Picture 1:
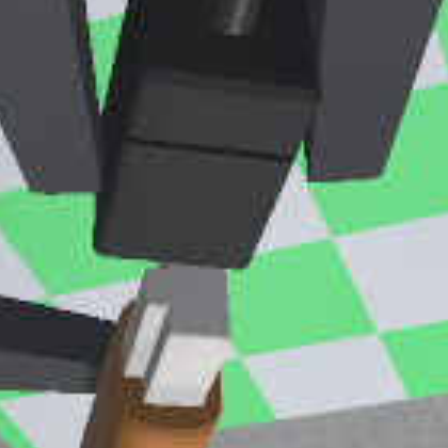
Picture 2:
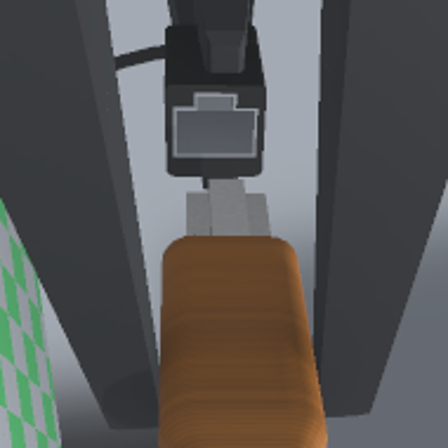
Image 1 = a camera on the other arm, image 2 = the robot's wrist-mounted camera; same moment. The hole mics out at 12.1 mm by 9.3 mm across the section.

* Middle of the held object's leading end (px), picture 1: (198, 289)
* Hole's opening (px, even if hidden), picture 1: (171, 197)
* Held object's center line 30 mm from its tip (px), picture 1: (147, 420)
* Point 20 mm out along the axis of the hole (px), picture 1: (135, 308)
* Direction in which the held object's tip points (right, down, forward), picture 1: [0.20, -0.61, -0.76]
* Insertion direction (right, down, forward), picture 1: [0.20, -0.61, -0.76]
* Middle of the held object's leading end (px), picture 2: (224, 211)
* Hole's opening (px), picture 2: (215, 132)
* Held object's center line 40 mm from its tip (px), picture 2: (238, 396)
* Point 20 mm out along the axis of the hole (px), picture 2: (219, 201)
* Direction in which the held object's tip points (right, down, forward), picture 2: [-0.04, -0.73, 0.69]
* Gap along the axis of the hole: 1.36 cm
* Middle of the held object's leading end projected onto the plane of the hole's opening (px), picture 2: (221, 166)
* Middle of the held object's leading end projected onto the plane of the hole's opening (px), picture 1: (228, 213)
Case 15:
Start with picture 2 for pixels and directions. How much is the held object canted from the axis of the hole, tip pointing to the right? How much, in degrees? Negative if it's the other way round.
0
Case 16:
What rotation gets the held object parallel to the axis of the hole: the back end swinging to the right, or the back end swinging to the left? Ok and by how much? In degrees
0°
